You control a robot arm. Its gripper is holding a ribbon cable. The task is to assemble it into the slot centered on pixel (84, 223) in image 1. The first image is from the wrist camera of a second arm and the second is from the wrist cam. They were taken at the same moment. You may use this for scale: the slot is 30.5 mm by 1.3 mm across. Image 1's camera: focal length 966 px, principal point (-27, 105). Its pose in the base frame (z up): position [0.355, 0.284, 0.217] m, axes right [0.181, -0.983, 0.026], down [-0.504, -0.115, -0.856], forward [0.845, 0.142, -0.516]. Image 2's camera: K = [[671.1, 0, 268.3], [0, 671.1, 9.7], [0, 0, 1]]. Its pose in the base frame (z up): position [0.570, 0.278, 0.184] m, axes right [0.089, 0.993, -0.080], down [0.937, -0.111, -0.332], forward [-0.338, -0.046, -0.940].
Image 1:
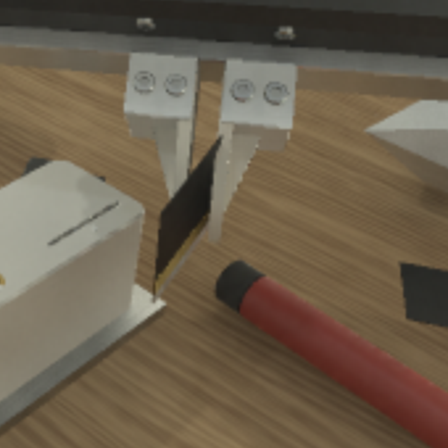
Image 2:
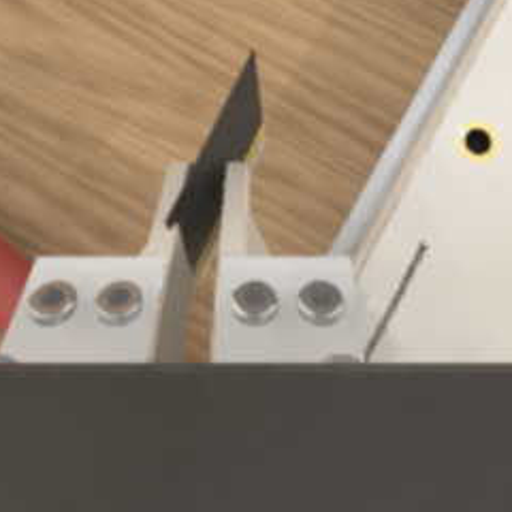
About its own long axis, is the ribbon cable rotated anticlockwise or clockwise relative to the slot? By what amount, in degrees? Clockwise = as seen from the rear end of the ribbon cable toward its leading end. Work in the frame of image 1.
Anticlockwise, 9°
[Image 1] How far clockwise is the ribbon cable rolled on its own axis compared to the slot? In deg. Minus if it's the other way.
-9
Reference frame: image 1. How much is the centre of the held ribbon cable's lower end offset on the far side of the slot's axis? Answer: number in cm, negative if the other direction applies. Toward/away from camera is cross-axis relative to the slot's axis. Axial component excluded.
-2.07
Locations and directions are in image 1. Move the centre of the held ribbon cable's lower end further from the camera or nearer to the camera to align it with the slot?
Further
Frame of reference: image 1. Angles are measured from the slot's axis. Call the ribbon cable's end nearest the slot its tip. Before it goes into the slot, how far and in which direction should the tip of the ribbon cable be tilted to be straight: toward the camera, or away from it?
15° toward the camera
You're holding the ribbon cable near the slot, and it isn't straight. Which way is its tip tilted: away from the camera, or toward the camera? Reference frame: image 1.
away
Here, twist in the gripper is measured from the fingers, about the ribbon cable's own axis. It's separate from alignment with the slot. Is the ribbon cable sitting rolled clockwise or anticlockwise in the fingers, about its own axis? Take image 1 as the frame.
Clockwise
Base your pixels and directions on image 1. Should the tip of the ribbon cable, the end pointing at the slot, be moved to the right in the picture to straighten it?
No
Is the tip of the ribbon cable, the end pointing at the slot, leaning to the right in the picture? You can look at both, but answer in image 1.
Yes
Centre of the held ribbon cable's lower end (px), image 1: (181, 264)
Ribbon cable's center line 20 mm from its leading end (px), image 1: (187, 217)
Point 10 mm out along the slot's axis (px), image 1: (87, 195)
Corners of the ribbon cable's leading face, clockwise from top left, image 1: (206, 228), (208, 229), (155, 302), (152, 301)
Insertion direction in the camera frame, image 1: [-0.03, 0.86, 0.52]
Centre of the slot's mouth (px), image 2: (387, 315)
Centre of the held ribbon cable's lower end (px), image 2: (233, 208)
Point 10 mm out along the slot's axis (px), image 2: (392, 321)
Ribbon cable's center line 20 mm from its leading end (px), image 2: (223, 171)
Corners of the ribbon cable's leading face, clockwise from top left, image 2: (261, 144), (264, 145), (202, 281), (199, 280)
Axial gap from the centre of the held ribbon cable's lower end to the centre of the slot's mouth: 0.74 cm
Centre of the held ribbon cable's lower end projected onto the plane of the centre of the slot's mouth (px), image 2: (238, 210)
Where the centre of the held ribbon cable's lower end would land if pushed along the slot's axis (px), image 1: (177, 285)
